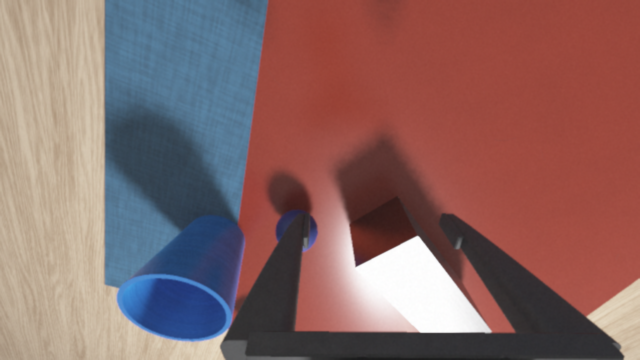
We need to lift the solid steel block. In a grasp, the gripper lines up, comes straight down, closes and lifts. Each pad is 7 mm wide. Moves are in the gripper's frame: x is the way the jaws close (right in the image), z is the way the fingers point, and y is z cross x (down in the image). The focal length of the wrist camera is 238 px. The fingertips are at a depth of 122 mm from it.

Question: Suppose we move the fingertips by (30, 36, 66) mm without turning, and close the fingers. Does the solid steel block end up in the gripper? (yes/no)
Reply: no
